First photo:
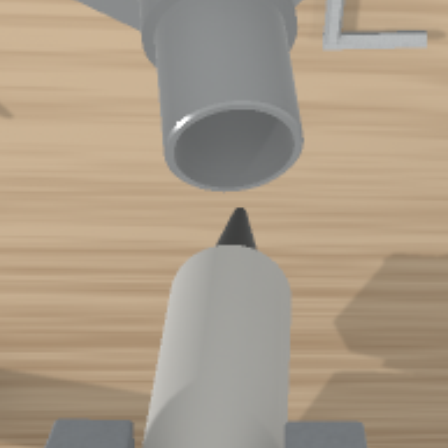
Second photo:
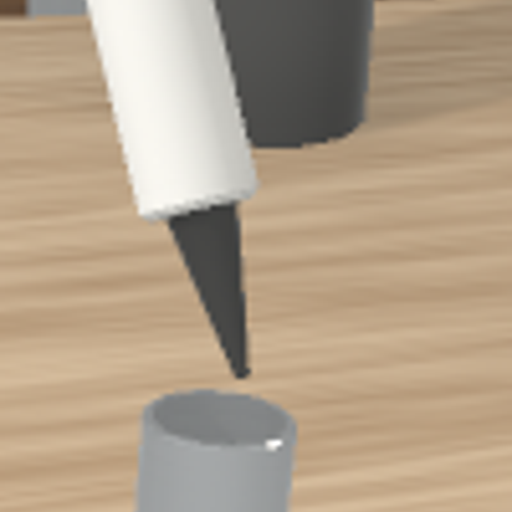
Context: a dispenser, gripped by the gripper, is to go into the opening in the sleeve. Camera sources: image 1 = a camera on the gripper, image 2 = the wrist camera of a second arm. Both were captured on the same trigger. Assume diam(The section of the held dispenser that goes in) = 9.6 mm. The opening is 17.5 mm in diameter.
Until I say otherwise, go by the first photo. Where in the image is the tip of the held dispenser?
(240, 213)
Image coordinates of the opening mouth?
(234, 149)
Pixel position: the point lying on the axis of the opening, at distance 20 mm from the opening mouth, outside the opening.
(248, 265)
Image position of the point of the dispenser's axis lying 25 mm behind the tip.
(230, 306)
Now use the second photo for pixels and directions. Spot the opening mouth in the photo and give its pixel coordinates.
(219, 417)
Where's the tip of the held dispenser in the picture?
(242, 378)
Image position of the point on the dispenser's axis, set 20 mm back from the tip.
(205, 225)
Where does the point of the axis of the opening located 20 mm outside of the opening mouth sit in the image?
(232, 272)
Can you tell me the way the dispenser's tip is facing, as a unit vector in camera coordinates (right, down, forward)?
[0.23, 0.97, 0.07]
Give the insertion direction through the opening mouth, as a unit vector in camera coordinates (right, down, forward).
[-0.11, 0.92, 0.37]
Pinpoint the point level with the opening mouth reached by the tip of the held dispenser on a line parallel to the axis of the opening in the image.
(237, 432)
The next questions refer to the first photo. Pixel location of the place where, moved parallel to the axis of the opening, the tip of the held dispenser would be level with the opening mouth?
(234, 171)
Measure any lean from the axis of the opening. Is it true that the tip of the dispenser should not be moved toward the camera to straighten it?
No
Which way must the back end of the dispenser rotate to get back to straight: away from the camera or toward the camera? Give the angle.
Away from the camera, 25.9°
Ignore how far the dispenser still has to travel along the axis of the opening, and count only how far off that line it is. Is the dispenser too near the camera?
No
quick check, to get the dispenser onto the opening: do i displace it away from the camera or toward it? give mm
toward the camera, 5.1 mm
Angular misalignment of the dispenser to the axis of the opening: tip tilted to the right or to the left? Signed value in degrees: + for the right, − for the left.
6.2
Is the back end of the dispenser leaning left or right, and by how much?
Left, 6.2°
